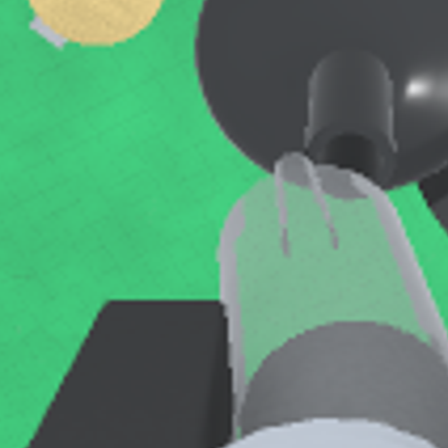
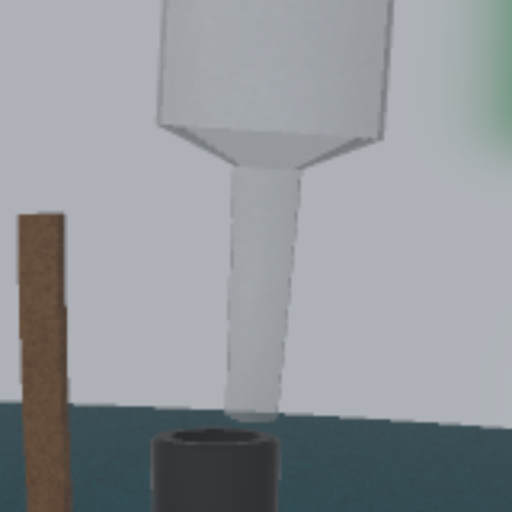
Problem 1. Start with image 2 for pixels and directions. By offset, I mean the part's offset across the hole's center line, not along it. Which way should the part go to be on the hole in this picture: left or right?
left
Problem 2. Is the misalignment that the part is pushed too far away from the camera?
Yes
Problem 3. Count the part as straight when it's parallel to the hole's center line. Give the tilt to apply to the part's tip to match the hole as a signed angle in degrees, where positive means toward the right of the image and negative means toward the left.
+3°
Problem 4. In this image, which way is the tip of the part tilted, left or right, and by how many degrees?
Left, 3 degrees
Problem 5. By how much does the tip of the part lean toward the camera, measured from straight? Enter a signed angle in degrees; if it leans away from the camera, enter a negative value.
-10°
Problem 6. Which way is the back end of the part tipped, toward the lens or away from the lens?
Toward the lens
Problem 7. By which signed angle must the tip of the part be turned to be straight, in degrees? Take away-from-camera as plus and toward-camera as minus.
-10°
